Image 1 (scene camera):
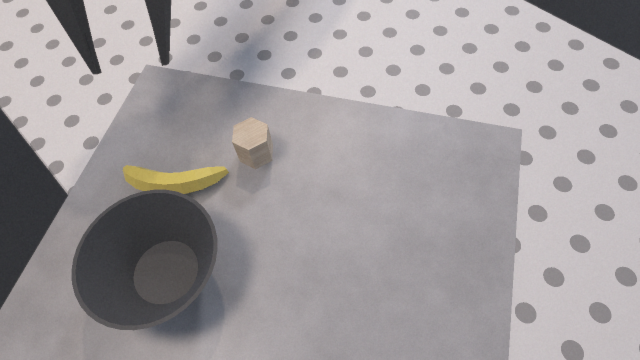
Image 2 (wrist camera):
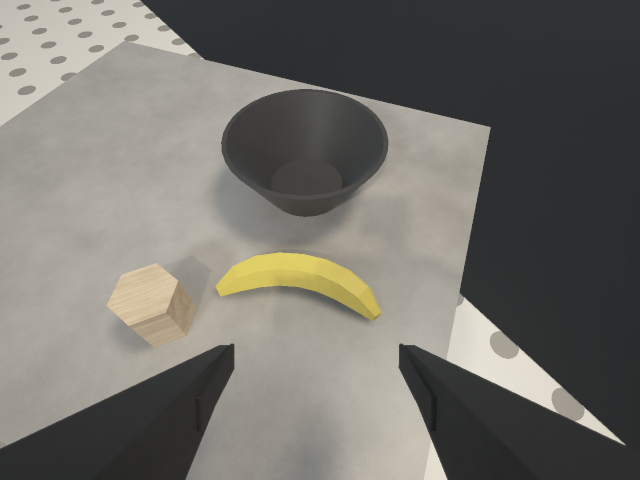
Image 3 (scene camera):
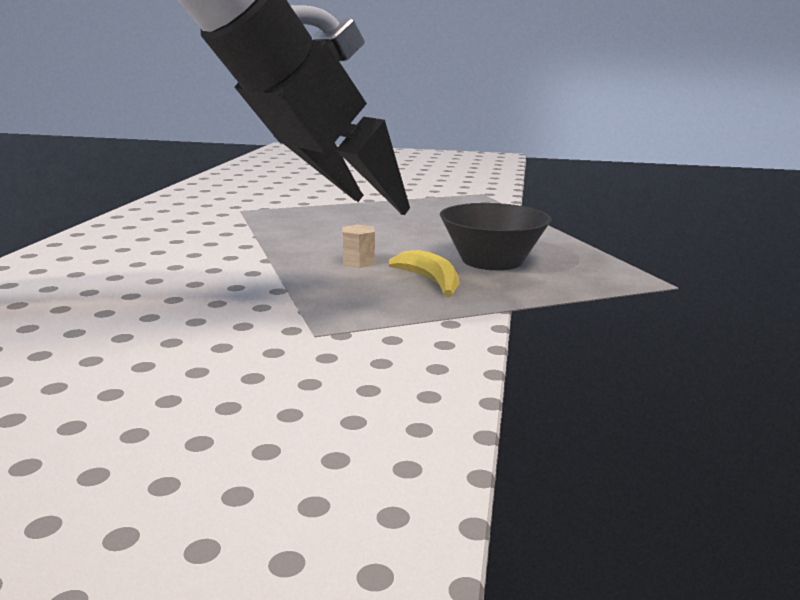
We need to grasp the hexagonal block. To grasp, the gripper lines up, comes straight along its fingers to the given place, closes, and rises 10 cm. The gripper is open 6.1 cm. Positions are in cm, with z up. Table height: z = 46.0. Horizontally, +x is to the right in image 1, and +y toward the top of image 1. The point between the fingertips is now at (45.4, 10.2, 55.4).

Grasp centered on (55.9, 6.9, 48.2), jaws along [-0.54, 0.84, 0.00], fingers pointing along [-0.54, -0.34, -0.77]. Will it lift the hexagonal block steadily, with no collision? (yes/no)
yes
